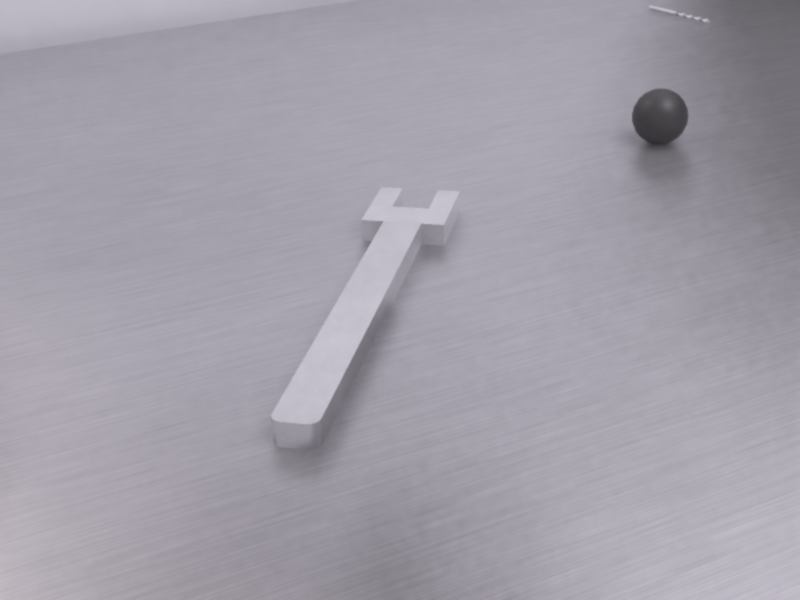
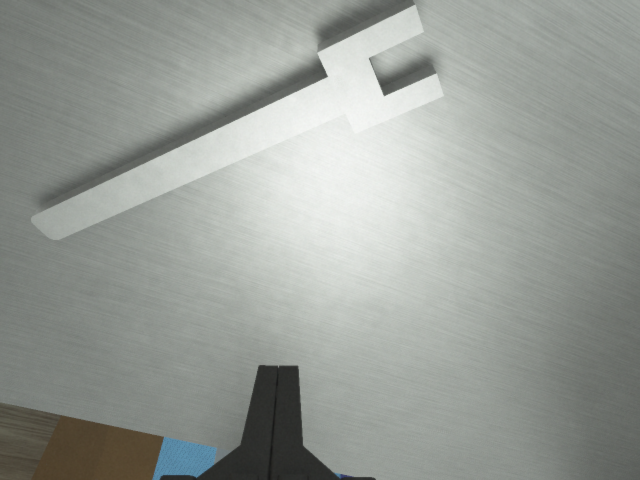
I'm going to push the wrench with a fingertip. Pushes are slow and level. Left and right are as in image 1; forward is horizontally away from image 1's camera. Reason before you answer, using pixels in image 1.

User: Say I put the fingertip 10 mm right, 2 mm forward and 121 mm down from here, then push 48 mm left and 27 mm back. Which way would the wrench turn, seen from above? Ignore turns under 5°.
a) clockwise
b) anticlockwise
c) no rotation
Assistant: Center of mass: [374, 285]
Path: [465, 264] to [354, 295]
Looking along the push, its line passes 3 mm left of the center of mass.
That leaves almost no lever to turn it.
Answer: c
